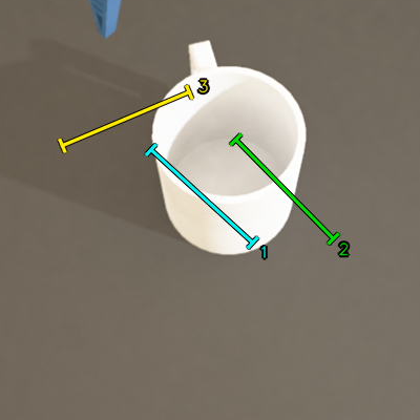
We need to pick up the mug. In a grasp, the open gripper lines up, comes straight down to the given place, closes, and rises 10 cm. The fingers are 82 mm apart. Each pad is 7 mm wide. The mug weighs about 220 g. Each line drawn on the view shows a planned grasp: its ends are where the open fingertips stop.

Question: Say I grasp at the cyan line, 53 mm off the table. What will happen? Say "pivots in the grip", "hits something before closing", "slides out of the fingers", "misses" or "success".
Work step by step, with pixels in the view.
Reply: Open fingertips: (151, 149) and (252, 242)
Way in: clear.
The fingers overlap it by 34 mm from their tips.
They meet a corner or a slope.
That's too steep for friction to hold.
Answer: slides out of the fingers
